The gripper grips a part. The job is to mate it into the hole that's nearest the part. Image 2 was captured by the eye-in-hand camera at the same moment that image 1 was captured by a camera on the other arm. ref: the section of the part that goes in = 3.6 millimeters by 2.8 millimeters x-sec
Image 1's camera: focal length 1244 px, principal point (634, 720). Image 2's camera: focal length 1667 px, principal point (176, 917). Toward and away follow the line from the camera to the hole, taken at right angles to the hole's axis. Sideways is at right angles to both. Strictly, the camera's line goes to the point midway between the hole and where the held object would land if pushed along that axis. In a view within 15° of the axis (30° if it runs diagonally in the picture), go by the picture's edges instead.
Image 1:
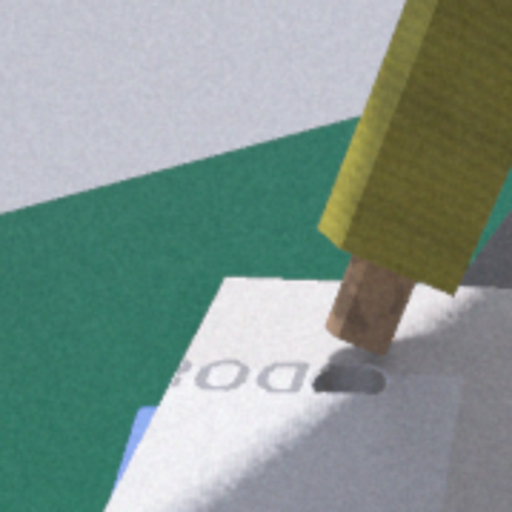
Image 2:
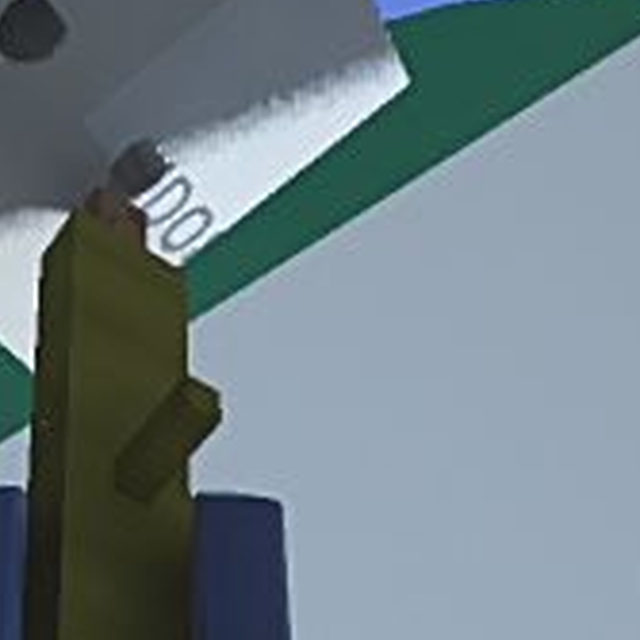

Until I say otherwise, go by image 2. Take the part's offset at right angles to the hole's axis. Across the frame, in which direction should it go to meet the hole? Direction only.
right
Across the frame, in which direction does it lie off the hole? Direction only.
left
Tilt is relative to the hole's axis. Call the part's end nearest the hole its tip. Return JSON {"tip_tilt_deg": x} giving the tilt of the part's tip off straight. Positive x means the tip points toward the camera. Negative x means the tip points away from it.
{"tip_tilt_deg": -25}
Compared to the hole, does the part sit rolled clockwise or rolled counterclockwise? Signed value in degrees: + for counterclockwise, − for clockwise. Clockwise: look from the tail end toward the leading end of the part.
27
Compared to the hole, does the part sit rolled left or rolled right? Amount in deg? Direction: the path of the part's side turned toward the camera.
27 deg left
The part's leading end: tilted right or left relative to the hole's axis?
Right
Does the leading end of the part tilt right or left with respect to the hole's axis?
Right
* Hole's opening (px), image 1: (349, 380)
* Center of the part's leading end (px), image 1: (355, 341)
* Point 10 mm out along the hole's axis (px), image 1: (327, 192)
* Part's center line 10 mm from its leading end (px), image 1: (427, 164)
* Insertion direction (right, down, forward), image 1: [-0.05, 0.73, 0.68]
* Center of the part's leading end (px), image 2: (114, 212)
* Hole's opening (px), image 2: (142, 169)
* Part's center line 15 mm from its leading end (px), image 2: (111, 396)
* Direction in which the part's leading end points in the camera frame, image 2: [-0.01, -0.84, 0.55]
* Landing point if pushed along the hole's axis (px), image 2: (106, 198)
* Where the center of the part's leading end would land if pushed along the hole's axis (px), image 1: (357, 358)
